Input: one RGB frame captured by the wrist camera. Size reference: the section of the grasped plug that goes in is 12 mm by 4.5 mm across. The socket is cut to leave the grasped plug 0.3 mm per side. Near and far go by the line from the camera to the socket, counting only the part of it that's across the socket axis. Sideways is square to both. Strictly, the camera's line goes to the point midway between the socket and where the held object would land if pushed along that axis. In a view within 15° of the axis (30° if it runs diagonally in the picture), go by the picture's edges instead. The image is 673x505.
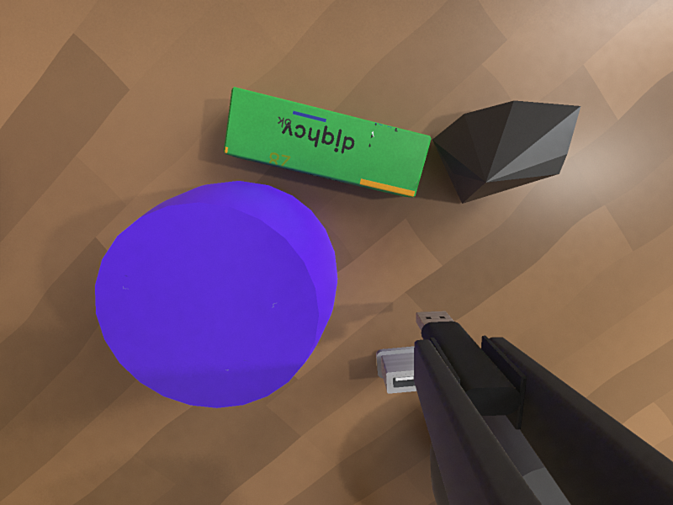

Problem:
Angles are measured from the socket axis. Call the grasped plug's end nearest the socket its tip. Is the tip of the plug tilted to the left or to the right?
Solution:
The tip is tilted to the right.
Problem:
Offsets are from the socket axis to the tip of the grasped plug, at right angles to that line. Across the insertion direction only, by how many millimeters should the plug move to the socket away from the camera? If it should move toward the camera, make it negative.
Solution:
+24.1 mm
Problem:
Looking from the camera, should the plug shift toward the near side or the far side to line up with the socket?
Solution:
Far side
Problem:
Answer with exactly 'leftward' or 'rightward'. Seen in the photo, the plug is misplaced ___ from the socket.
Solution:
rightward
